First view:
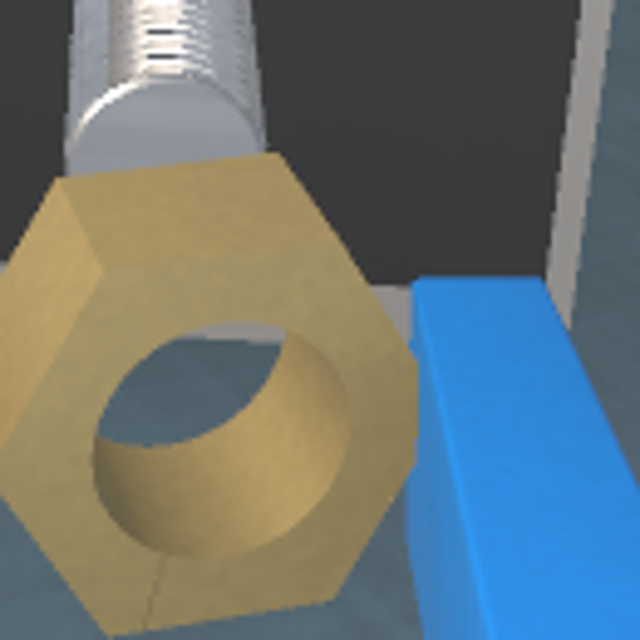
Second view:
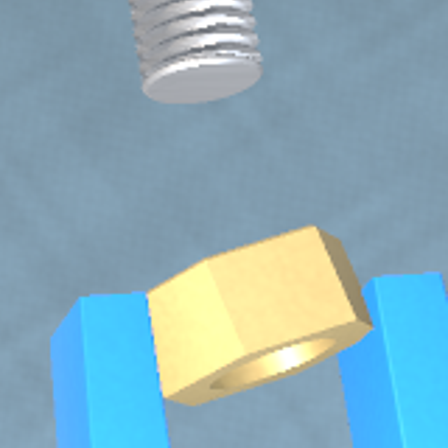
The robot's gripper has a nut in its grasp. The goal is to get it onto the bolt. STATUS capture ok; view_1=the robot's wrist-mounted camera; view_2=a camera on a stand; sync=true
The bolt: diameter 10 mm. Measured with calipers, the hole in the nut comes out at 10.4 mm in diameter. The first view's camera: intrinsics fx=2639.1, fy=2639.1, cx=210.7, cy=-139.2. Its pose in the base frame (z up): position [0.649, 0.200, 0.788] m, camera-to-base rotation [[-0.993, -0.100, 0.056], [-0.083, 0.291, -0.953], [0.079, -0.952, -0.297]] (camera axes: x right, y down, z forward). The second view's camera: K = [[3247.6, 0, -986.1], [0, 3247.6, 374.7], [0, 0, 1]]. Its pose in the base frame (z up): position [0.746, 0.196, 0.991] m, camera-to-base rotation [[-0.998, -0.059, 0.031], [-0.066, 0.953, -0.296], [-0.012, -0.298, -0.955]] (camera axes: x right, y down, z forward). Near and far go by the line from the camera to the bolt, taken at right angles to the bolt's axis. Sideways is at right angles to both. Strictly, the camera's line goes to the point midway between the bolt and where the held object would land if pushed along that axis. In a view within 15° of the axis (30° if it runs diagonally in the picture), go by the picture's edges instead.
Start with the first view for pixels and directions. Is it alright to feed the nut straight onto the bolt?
Not yet. Swing the nut's rear end 14° left, pivoting on its leading end. Then slide it straight on.
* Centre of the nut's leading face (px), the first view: [166, 336]
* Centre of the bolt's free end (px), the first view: [166, 171]
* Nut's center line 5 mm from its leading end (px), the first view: [198, 396]
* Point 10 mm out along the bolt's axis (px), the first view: [168, 264]
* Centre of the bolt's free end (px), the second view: [203, 83]
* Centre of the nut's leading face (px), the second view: [231, 270]
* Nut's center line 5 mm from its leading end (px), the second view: [255, 325]
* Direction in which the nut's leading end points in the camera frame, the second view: [-0.29, -0.92, 0.28]
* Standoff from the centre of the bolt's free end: 16.6 mm
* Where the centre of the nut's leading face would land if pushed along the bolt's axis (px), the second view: [201, 83]
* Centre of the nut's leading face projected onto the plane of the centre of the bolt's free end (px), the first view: [163, 172]
